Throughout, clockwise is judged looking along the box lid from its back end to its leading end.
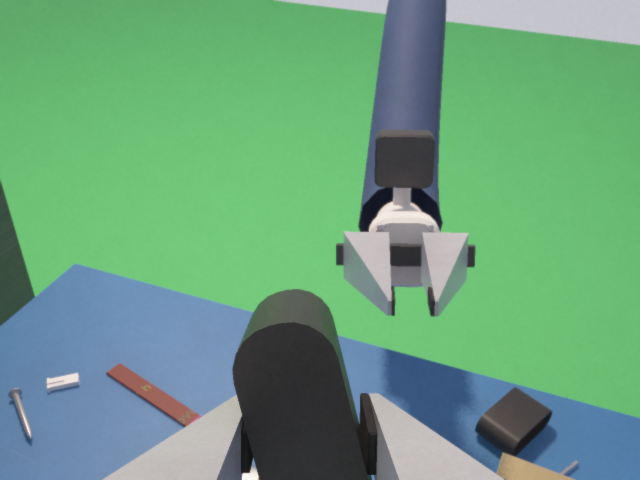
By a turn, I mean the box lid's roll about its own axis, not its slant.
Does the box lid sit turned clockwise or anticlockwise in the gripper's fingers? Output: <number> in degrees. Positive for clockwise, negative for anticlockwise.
-15
